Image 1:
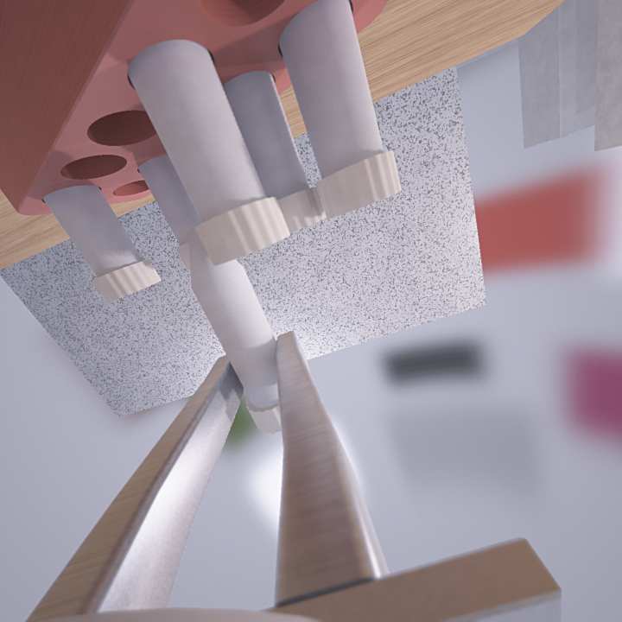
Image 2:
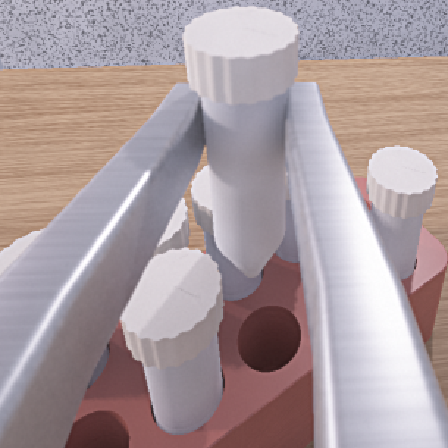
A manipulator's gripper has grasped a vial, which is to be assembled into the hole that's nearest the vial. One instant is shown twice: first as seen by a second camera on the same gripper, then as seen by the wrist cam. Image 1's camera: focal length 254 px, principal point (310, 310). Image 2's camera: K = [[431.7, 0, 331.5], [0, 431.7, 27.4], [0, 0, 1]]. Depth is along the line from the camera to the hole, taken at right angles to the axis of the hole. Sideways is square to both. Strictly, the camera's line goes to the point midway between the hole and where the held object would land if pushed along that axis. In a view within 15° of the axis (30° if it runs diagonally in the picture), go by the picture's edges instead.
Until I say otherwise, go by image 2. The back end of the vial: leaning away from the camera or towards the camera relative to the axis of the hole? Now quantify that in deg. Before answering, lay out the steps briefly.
If it were straight, the vial would be seen about 37° from end-on
It's seen about 35° from end-on
Its back end leans 37 - 35 = 2° towards the camera, so its tip points away from the camera
Answer: Towards, 2 degrees
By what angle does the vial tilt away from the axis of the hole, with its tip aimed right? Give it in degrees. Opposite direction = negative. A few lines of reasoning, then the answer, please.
Tip at (252, 269)
50 mm back along its center line: (247, 166)
If it were straight, that would be at (247, 161)
The difference has a component of 0.9 px right
At about 3.25 px/mm, that's 0.9 / 3.25 = 0.3 mm
Its back end leans asin(0.3 / 50) = 0° that way
Answer: 0
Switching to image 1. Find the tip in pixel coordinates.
(194, 229)
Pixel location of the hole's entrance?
(127, 129)
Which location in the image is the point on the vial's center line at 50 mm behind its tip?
(244, 332)
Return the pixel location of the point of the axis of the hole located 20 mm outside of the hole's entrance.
(157, 186)
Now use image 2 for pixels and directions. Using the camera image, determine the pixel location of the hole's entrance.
(269, 336)
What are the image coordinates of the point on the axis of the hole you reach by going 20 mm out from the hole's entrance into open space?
(268, 303)
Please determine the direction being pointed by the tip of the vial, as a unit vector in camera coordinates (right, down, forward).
[-0.06, 0.89, 0.45]
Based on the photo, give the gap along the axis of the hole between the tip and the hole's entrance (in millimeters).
39.1 mm
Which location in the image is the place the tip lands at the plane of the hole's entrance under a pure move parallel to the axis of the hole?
(255, 336)
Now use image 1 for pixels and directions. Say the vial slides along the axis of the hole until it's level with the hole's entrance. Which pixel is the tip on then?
(140, 123)
